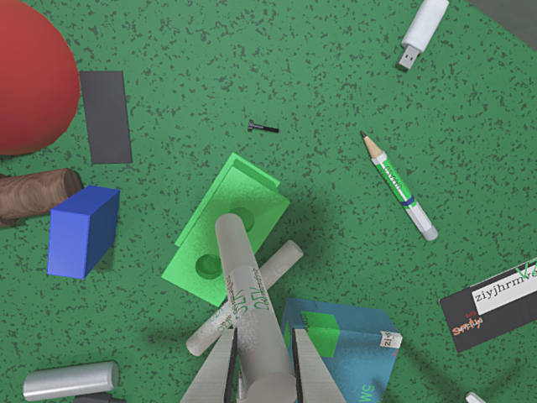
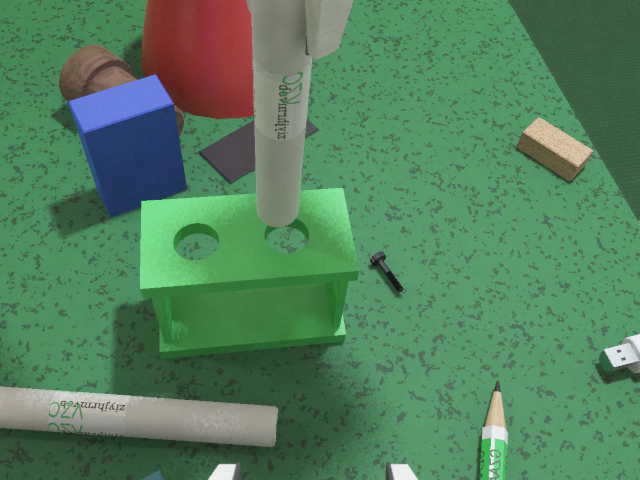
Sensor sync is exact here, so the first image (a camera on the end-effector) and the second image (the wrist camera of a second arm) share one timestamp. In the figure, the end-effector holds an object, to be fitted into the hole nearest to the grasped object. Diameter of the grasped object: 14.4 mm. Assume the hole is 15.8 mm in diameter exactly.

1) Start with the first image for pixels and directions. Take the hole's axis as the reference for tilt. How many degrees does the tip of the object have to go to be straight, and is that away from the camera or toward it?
5°, away from the camera
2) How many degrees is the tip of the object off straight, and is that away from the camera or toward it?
5°, toward the camera
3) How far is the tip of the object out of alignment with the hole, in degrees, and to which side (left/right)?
7 degrees, left
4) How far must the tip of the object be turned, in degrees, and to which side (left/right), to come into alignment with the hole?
7 degrees, right
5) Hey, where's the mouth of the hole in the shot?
(240, 221)
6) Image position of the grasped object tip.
(228, 225)
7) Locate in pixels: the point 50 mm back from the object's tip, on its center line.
(242, 277)
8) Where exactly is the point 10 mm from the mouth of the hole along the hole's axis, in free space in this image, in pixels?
(240, 227)
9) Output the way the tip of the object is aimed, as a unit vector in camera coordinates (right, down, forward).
[-0.20, -0.36, 0.91]
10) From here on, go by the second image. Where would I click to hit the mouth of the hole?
(286, 234)
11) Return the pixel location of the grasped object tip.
(277, 210)
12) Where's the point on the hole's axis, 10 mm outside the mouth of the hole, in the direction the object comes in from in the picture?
(287, 217)
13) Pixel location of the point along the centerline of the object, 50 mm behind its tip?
(280, 126)
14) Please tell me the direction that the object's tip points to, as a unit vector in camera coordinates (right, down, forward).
[-0.07, 0.43, 0.90]
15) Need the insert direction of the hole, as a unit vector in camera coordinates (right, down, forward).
[-0.06, 0.57, 0.82]
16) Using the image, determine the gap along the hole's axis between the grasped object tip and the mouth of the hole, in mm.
7.9 mm
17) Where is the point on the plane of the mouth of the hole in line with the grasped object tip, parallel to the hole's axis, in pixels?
(277, 223)
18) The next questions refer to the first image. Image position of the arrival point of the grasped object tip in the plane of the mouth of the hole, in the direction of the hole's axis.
(229, 220)
